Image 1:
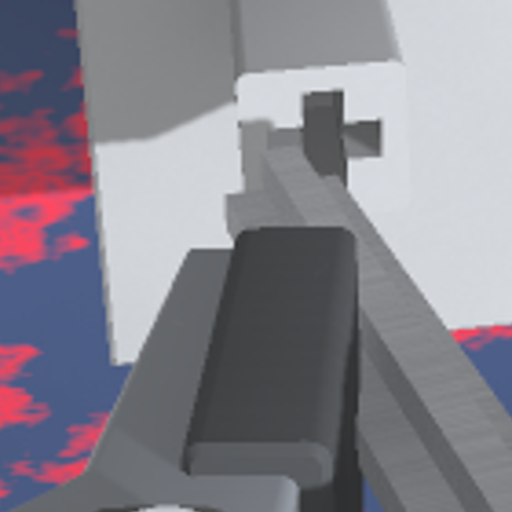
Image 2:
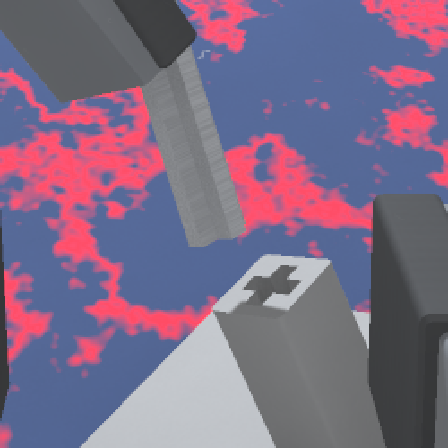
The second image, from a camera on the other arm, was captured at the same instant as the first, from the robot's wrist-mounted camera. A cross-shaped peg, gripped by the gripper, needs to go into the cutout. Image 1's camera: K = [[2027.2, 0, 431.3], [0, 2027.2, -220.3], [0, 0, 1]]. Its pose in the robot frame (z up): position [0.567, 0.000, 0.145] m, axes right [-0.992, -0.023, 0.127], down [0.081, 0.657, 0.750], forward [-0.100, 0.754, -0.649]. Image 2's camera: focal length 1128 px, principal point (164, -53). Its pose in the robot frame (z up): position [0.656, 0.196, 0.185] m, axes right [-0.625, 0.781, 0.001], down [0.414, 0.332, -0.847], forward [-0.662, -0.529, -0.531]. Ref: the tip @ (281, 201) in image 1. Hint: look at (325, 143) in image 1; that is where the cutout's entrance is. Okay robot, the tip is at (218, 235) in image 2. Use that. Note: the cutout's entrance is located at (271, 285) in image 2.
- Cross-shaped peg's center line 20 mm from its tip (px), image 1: (363, 329)
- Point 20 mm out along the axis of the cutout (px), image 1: (347, 280)
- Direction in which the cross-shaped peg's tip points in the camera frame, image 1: [-0.33, -0.22, 0.92]
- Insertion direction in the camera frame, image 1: [-0.13, -0.31, 0.94]
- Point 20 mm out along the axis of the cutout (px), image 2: (216, 161)
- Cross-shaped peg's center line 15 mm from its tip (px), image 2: (185, 130)
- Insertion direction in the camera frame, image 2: [0.39, 0.90, 0.18]
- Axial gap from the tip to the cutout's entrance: 10.7 mm
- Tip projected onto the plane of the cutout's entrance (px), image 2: (247, 301)
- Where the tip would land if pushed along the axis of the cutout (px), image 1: (274, 132)

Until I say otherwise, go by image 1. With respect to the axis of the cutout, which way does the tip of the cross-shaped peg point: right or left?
Left

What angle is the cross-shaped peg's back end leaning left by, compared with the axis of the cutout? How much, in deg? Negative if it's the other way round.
-12.4

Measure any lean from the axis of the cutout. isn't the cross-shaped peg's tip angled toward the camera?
no

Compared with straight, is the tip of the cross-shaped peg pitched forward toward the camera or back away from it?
The tip is pitched back away from the camera.

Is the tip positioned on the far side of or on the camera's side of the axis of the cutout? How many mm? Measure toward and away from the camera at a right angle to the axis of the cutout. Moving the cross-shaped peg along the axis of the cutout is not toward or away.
1.6 mm to the camera's side
